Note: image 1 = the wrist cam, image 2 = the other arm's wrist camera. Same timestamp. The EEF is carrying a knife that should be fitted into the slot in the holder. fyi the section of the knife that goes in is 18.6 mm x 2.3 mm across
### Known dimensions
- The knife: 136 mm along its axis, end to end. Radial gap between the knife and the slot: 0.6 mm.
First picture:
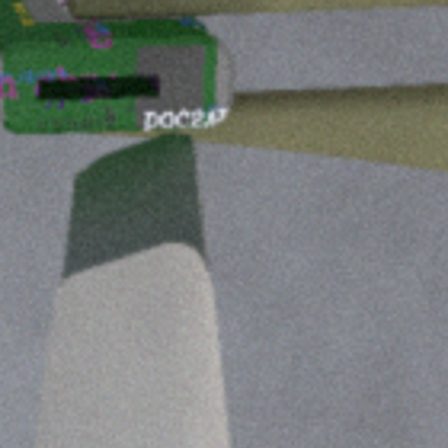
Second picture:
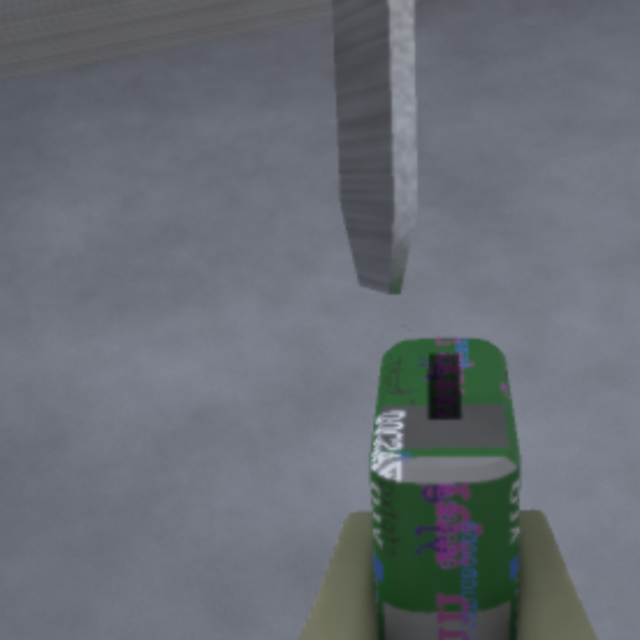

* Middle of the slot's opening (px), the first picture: [98, 88]
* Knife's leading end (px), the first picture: [136, 147]
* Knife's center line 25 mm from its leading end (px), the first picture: [135, 196]
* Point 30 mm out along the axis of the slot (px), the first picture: [133, 138]
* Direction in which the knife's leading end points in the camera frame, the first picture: [0.02, -0.49, 0.87]
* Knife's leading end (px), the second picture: [379, 289]
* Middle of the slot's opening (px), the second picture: [444, 384]
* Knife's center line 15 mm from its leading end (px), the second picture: [374, 131]
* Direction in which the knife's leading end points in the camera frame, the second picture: [0.01, 0.95, 0.31]
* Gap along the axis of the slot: 12 mm
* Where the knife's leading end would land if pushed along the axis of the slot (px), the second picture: [383, 398]
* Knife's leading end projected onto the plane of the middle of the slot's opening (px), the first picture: [122, 127]
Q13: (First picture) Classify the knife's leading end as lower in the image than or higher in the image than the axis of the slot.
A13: Lower
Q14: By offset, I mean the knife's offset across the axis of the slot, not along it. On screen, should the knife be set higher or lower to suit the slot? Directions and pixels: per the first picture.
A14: higher
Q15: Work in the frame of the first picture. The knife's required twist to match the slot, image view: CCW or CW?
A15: CW
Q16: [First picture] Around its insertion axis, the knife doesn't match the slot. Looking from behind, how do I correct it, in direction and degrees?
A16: Clockwise by 20°
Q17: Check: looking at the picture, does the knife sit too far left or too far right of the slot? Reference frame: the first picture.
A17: Too far right
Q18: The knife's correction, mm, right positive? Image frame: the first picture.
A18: -4 mm
